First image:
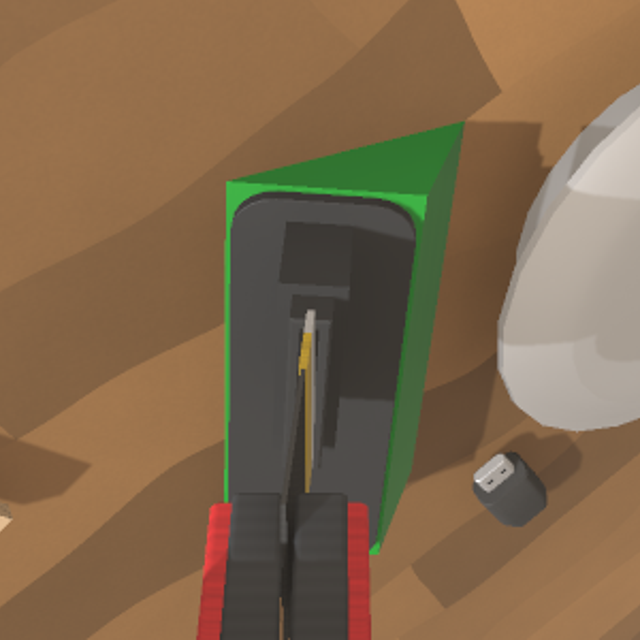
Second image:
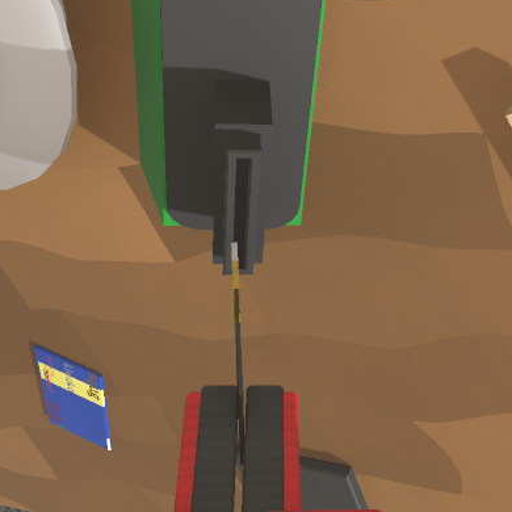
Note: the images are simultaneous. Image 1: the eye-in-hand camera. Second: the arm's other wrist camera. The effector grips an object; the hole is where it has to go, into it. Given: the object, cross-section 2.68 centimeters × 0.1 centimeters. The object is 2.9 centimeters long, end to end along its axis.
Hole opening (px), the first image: [305, 399]
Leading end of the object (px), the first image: [310, 384]
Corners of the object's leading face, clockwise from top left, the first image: [307, 311], [315, 311], [313, 451], [306, 451]
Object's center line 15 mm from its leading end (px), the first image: [298, 477]
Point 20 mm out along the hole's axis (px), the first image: [294, 520]
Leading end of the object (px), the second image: [235, 291]
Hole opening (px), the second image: [240, 218]
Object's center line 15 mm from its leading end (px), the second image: [238, 362]
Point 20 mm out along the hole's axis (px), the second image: [241, 306]
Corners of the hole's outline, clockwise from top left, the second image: [236, 159], [250, 159], [244, 270], [232, 270]
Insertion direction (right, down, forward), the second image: [-0.12, -0.62, 0.78]
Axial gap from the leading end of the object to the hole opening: 7.3 mm
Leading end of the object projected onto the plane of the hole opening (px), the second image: [235, 261]
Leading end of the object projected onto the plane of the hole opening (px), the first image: [314, 344]
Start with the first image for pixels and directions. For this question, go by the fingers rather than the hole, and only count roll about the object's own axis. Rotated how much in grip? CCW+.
+2°
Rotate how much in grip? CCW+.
-2°
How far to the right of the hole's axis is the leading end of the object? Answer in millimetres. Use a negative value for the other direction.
0.5
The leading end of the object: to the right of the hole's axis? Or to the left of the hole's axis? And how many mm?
Right, 0.5 mm
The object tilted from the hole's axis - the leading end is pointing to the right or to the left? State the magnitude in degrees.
Right, 2 degrees
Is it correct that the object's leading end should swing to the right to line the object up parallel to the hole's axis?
No
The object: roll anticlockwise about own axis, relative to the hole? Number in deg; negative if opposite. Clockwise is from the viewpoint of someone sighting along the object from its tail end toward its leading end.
3
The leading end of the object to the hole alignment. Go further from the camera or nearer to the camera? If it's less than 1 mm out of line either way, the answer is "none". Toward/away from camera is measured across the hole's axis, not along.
Further
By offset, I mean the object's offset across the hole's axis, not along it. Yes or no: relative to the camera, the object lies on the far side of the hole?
No
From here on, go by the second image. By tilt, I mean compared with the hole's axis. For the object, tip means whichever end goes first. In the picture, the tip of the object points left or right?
left
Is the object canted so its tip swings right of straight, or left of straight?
Left
